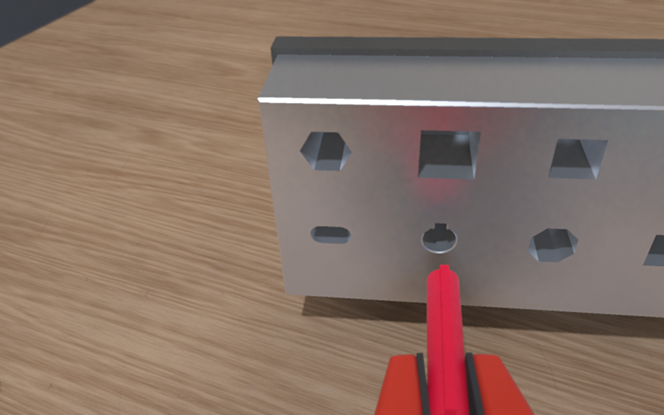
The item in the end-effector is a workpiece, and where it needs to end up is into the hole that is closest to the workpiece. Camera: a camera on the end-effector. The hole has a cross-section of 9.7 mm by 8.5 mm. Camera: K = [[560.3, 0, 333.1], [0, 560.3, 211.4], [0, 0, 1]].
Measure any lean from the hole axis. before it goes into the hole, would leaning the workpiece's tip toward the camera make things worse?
no
